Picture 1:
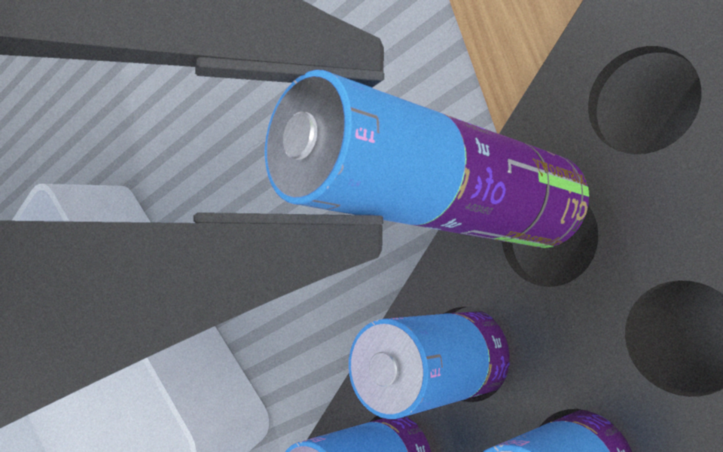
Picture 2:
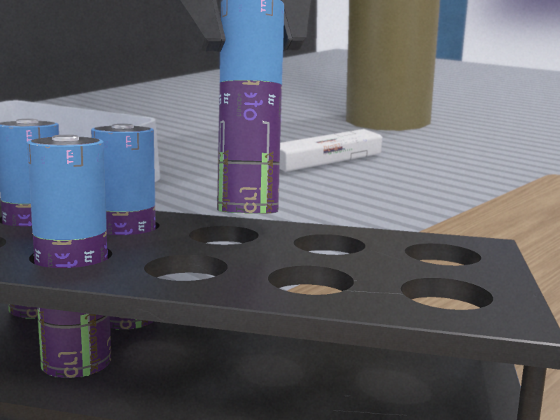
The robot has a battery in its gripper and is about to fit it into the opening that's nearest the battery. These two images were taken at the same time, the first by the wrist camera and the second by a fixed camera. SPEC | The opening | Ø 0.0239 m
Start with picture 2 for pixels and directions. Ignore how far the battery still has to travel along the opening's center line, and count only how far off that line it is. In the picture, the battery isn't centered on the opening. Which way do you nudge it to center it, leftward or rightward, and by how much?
Leftward, 8.0 mm
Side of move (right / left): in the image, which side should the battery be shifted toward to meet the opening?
Left
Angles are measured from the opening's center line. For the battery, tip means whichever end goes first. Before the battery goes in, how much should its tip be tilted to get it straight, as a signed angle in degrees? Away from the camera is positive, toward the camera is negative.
+9.0°
